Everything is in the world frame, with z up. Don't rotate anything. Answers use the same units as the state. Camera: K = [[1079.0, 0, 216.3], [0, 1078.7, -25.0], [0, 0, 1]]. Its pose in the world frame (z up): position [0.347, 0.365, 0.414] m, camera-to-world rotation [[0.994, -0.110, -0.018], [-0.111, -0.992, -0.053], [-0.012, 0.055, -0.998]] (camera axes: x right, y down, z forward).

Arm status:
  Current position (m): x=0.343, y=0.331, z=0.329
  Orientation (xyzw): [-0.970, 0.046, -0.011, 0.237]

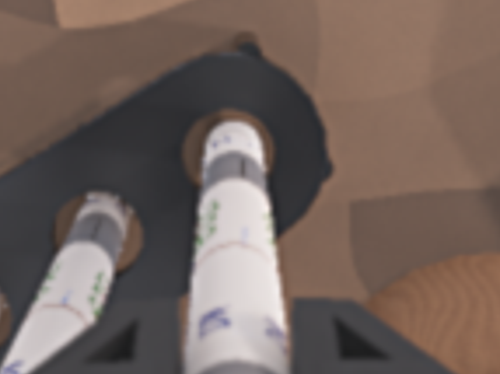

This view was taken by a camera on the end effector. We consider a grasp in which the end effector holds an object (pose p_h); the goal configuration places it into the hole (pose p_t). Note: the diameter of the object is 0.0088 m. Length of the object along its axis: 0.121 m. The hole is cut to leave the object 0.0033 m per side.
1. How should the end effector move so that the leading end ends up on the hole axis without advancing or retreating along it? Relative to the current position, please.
x=-0.001, y=-0.002, z=0.000
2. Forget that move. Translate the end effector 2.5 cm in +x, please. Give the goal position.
x=0.368, y=0.331, z=0.329
